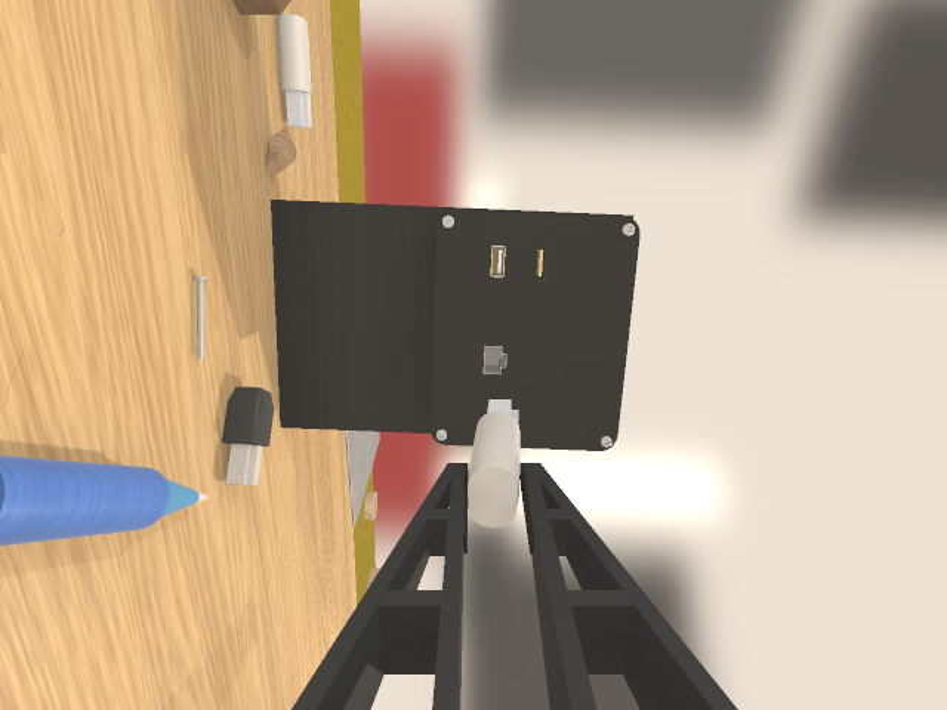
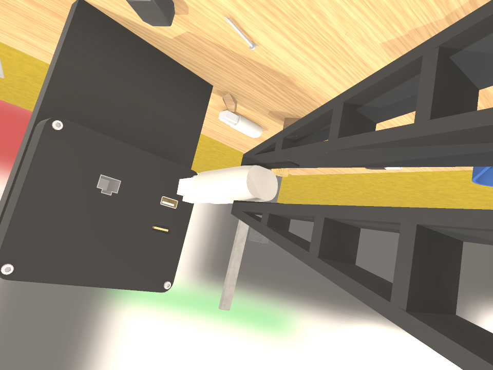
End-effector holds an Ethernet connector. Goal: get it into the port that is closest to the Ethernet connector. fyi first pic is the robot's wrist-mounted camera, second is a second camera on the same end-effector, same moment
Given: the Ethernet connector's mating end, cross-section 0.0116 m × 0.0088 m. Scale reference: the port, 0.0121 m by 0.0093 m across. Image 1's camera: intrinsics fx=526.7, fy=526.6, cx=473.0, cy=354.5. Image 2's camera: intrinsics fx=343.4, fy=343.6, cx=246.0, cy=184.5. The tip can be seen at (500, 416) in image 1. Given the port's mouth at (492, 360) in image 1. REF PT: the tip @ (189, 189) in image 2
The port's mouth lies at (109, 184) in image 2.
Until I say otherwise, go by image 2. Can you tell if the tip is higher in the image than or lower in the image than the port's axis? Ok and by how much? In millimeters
0 mm
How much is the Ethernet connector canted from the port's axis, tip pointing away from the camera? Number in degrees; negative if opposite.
+3
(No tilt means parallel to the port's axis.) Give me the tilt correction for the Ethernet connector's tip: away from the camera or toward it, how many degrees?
Toward the camera, 3°
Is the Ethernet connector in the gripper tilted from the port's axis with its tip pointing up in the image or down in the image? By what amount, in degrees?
Down, 5°
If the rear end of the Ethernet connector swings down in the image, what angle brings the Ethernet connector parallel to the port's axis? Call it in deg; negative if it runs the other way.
+5
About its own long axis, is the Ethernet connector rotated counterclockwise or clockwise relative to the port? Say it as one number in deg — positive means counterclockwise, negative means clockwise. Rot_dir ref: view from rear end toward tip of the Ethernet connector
+2
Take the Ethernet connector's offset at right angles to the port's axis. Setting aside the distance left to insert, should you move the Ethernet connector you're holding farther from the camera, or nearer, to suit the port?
Nearer
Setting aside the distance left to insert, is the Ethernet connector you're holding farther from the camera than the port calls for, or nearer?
Farther
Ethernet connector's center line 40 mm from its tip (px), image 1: (493, 485)
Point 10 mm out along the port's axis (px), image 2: (116, 184)
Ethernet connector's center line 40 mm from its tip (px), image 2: (252, 184)
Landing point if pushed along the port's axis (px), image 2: (111, 183)
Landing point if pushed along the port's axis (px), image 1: (491, 357)
